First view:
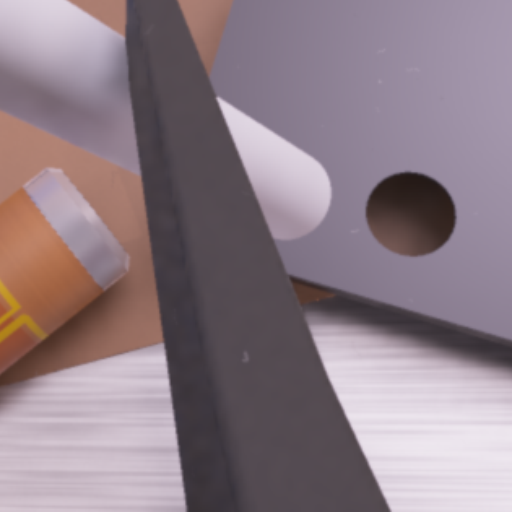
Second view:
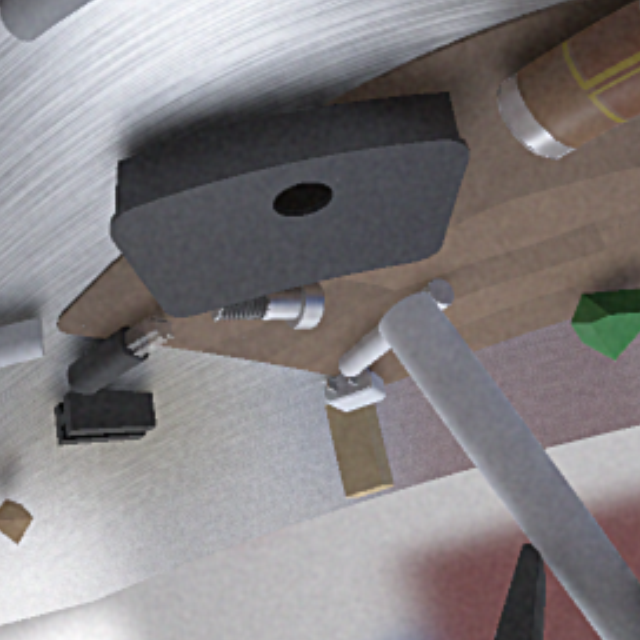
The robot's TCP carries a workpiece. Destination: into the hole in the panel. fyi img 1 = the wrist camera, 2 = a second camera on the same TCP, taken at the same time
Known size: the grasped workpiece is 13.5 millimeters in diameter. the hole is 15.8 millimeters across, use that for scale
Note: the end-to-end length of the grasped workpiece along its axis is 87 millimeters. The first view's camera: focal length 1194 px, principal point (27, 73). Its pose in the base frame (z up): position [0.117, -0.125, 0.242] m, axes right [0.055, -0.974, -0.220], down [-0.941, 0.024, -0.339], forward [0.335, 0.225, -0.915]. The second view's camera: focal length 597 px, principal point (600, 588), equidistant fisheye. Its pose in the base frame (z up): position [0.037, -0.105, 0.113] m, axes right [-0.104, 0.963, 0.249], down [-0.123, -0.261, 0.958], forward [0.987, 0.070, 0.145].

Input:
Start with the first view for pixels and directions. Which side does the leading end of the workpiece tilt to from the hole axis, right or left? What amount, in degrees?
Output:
21 degrees right
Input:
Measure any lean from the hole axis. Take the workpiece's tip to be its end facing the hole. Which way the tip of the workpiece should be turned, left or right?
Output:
It should be turned to the left.
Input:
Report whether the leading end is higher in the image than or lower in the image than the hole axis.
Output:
Lower
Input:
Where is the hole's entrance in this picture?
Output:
(410, 213)
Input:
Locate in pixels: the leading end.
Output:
(287, 195)
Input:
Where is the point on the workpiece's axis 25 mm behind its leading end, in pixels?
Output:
(215, 155)
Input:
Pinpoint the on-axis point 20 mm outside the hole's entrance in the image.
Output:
(419, 185)
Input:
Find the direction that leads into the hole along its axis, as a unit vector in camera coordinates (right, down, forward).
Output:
[0.22, 0.34, 0.91]
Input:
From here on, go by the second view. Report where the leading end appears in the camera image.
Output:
(404, 313)
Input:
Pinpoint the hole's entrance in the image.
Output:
(302, 199)
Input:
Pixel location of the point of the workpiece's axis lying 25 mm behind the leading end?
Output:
(468, 400)
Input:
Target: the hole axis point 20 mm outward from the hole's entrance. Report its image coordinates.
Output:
(311, 264)
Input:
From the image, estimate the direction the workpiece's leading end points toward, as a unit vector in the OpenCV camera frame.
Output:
[-0.58, -0.80, -0.15]
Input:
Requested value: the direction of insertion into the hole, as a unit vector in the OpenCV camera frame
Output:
[-0.25, -0.96, -0.15]
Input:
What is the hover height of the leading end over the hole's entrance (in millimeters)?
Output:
44.2
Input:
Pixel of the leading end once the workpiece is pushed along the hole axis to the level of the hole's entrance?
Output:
(375, 157)
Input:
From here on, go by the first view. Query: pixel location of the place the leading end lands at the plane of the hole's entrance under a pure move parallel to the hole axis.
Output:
(292, 254)
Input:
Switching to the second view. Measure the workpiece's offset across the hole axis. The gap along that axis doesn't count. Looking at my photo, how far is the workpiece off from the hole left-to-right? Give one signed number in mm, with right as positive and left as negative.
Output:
+19.1 mm
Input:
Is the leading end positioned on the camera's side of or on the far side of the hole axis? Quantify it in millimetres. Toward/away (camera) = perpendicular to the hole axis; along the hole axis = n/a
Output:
12.0 mm to the camera's side
